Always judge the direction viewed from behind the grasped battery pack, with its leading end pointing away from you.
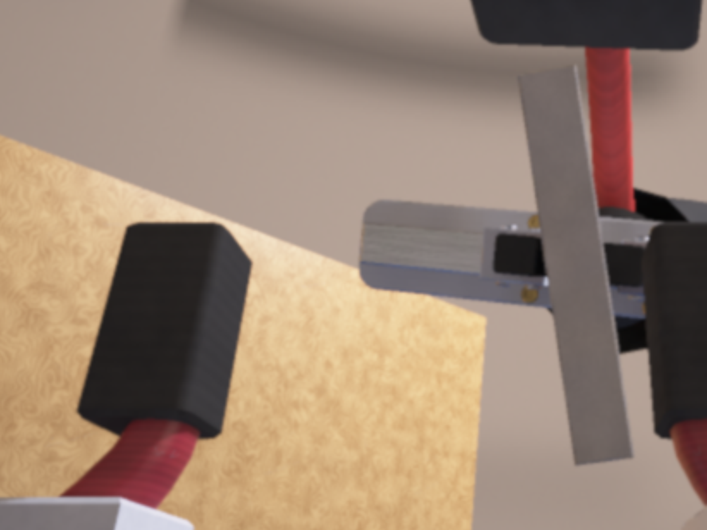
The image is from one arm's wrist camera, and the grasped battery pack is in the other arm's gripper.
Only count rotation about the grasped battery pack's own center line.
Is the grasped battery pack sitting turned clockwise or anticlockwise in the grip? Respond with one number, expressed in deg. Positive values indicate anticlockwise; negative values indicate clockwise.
-14

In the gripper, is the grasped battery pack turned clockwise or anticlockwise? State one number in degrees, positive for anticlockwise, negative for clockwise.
-14
